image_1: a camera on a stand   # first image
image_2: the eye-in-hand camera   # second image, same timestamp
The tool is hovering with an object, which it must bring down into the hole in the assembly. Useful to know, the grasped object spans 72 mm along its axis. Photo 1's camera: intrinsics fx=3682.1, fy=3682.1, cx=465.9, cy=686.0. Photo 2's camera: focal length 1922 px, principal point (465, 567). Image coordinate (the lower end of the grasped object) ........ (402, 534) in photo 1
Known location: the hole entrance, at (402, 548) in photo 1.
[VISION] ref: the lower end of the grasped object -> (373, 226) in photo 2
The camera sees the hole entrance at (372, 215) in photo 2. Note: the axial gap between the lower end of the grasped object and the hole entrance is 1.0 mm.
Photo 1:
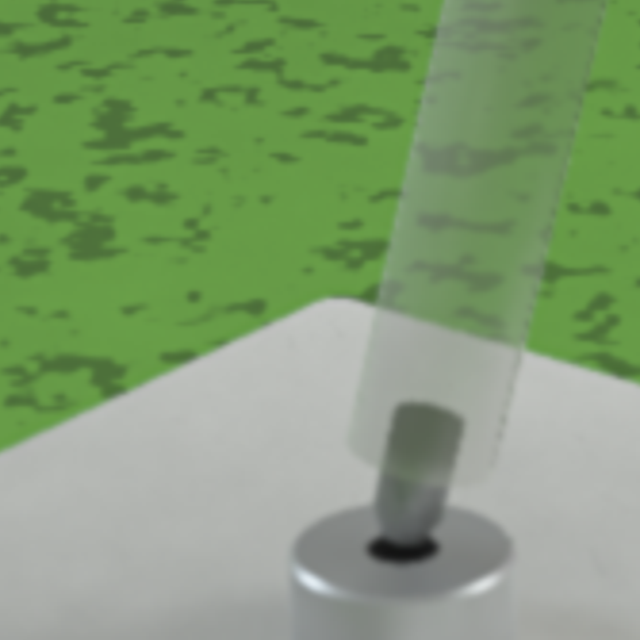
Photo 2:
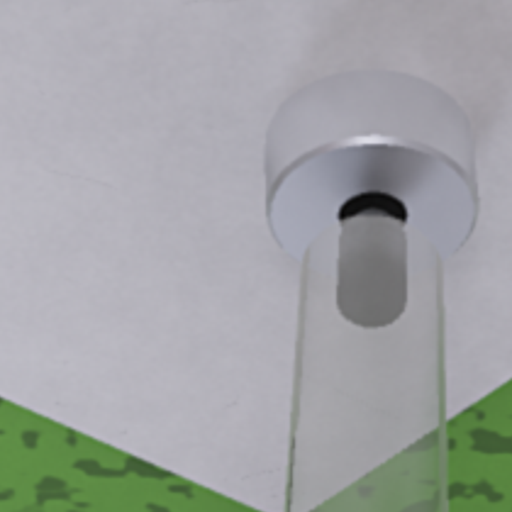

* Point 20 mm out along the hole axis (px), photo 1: (397, 281)
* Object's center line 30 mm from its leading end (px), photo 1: (496, 127)
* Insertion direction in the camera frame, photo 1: [0.01, 0.88, 0.47]
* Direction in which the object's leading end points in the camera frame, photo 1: [-0.22, 0.89, 0.40]
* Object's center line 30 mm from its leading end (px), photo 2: (366, 500)
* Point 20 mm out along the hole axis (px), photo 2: (383, 432)
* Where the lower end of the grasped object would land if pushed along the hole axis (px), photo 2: (372, 215)
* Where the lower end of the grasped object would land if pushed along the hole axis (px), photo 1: (402, 548)

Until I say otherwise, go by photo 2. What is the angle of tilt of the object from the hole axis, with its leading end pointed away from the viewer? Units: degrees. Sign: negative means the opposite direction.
13.4

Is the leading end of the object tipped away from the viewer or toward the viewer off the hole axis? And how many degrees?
Away, 13.4 degrees

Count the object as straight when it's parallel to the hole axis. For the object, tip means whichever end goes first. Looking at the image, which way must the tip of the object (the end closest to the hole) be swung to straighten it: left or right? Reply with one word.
left

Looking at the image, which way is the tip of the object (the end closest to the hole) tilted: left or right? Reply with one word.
right

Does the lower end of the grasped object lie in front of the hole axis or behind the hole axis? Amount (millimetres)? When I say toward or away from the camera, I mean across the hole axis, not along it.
0 mm

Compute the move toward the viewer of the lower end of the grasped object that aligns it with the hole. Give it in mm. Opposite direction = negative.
0
